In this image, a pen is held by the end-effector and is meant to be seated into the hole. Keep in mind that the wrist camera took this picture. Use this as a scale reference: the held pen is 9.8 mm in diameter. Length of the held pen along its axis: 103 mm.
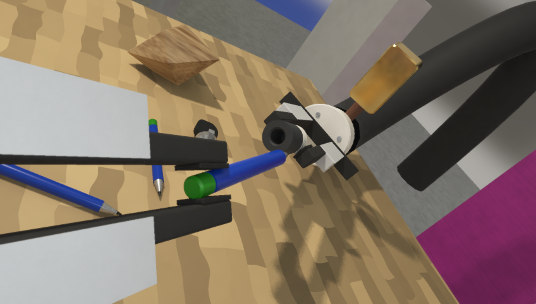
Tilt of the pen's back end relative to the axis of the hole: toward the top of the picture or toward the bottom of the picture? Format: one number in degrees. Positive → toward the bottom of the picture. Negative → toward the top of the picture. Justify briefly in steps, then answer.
Leading end at (288, 154)
50 mm back along its center line: (254, 166)
If it were straight, that would be at (254, 150)
The difference has a component of 15.2 px toward the bottom of the picture
At about 1.89 px/mm, that's 15.2 / 1.89 = 8.0 mm
Its back end leans asin(8.0 / 50) = 9° that way, so its leading end points toward the top of the picture
=> 9
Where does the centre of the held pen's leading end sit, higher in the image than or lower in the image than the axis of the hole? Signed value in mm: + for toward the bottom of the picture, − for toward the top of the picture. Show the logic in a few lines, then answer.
Leading end at (288, 154), hole at (277, 136)
Gap along the axis ≈ 2.1 mm
Pushed straight in, it lands at (289, 154)
Its miss has a component of 15.7 px toward the bottom of the picture
Scale that way ≈ 1.49 px/mm
Offset = 15.7 / 1.49 = 10.5 mm
=> 10.5
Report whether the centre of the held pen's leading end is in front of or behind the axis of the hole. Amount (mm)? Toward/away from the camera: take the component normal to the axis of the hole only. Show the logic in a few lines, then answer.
Leading end at (288, 154), hole at (277, 136)
Gap along the axis ≈ 2.1 mm
Pushed straight in, it lands at (289, 154)
Its miss has a component of 14.9 px toward the viewer
Scale that way ≈ 1.38 px/mm
Offset = 14.9 / 1.38 = 10.8 mm
=> 10.8 mm in front
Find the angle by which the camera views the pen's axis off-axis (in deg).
22
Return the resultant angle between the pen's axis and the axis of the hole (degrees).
9
